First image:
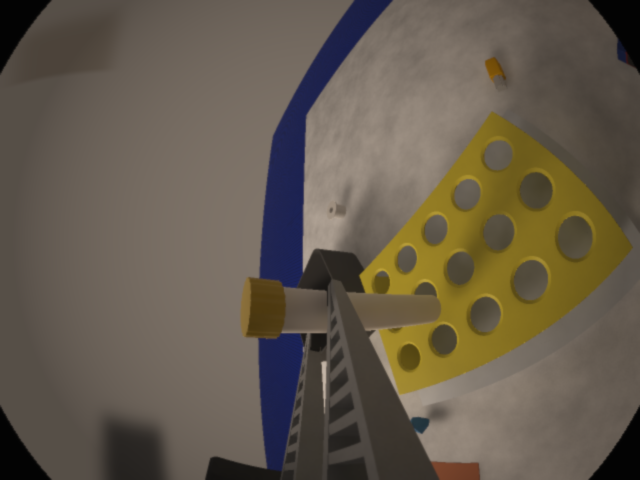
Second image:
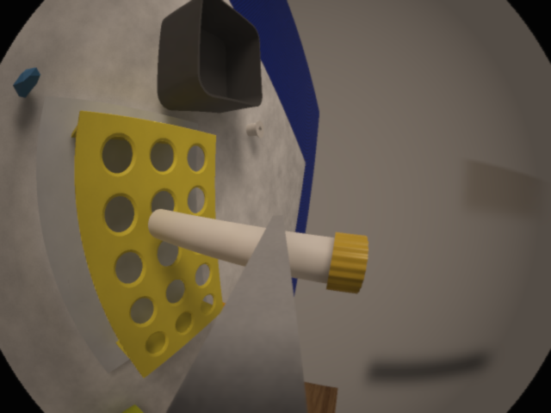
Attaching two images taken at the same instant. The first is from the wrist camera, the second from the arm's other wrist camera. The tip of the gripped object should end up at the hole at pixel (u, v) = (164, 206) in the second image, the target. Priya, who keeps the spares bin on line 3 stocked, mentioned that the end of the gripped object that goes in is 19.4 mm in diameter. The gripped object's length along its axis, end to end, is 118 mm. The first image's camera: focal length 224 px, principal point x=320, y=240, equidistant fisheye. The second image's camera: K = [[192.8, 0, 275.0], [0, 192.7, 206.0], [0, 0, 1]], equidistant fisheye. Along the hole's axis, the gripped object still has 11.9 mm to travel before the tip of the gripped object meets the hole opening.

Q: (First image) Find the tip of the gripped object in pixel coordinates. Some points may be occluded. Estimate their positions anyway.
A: x=430, y=308
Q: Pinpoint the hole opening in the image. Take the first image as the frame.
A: x=424, y=296
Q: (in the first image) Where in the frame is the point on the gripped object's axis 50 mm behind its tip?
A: x=377, y=311
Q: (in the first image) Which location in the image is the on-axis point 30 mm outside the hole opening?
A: x=397, y=298
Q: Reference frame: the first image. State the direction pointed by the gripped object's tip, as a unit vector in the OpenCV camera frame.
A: [0.88, 0.17, 0.44]
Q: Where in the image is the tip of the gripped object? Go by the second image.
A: x=159, y=223
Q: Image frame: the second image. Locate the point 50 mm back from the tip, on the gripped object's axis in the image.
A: x=218, y=239
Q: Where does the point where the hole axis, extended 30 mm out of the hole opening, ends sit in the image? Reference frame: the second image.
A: x=191, y=210
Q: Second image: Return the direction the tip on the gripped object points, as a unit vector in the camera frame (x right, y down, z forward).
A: [-0.94, -0.11, 0.32]
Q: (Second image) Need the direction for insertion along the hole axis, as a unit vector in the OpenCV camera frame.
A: [-0.93, -0.08, 0.36]
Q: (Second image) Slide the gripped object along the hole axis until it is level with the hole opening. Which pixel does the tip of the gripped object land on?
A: x=149, y=221
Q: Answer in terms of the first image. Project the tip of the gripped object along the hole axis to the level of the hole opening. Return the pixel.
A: x=439, y=307
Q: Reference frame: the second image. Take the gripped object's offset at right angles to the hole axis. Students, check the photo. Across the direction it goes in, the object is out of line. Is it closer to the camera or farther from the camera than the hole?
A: Closer
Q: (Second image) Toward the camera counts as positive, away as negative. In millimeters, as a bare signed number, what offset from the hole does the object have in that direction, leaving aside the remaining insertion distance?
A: 11.0
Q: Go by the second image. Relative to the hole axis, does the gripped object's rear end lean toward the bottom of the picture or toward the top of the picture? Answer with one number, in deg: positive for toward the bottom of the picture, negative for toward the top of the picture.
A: 1.1
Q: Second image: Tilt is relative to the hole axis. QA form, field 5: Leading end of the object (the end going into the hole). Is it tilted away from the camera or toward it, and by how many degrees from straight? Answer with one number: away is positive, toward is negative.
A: -2.2°
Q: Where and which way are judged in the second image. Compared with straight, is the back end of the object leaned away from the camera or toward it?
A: Away from the camera
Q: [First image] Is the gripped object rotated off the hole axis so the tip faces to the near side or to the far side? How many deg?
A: Far side, 0.9°
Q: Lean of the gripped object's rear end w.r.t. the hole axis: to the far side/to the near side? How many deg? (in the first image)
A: Near side, 0.9°
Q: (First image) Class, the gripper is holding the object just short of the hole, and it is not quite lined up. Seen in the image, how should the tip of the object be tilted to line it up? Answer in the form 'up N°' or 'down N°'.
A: up 2.3°
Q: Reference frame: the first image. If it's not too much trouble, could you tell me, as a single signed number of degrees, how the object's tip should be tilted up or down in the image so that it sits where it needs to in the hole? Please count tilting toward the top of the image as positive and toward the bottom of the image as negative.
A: +2.3°
